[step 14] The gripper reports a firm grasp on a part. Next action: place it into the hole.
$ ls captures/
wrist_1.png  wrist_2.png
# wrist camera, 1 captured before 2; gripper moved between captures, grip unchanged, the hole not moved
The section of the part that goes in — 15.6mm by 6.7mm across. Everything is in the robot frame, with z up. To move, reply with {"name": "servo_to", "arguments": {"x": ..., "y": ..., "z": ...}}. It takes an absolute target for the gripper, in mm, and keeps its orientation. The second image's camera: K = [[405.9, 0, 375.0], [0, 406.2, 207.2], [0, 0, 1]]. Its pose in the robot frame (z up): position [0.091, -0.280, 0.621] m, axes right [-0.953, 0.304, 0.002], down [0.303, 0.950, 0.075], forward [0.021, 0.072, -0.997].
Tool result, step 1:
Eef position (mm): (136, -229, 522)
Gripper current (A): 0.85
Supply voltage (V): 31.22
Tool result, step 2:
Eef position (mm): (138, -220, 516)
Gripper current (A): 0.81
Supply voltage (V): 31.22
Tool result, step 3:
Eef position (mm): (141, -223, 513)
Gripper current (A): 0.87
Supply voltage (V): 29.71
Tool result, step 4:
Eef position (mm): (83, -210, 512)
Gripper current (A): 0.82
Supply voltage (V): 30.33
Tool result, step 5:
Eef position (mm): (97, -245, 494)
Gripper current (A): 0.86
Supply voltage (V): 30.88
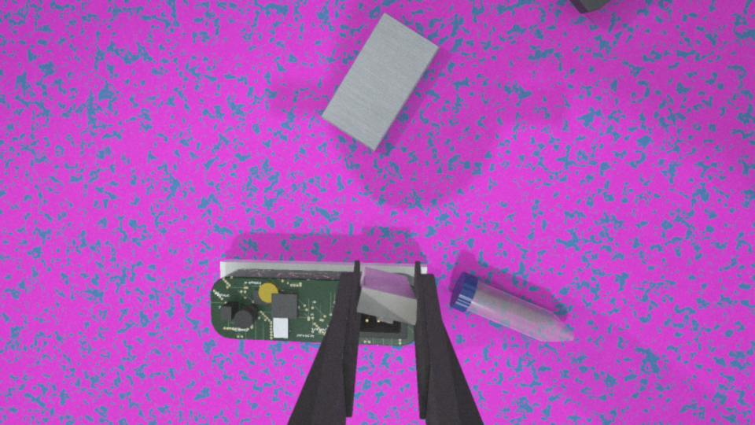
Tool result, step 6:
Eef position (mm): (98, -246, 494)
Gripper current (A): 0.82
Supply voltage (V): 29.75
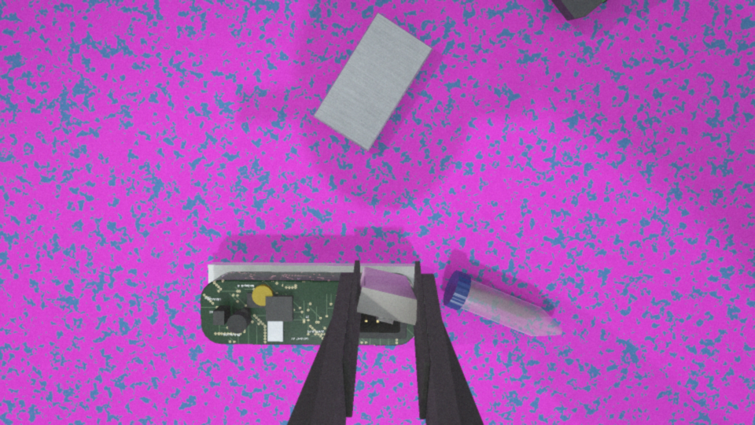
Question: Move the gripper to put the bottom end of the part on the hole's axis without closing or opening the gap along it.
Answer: {"name": "servo_to", "arguments": {"x": 105, "y": -231, "z": 494}}

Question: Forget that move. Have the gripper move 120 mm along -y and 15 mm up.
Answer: {"name": "servo_to", "arguments": {"x": 98, "y": -366, "z": 509}}
